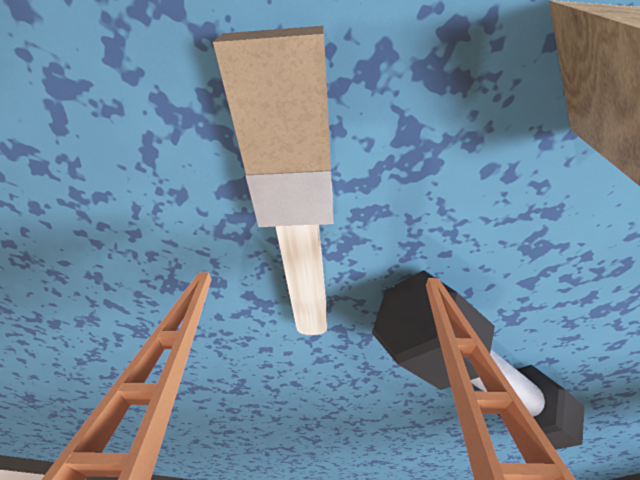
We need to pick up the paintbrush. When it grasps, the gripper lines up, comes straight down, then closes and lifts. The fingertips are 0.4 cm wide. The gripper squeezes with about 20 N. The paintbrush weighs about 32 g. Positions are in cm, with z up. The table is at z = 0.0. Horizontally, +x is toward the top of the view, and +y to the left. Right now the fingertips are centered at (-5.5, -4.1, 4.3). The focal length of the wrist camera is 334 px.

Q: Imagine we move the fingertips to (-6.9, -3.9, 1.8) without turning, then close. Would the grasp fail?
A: Yes.

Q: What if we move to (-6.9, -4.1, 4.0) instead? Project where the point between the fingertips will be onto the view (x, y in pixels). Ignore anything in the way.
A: (318, 295)

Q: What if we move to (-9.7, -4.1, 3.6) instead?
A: (319, 325)

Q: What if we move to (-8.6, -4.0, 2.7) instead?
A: (317, 296)

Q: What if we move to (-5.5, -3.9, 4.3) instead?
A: (313, 278)
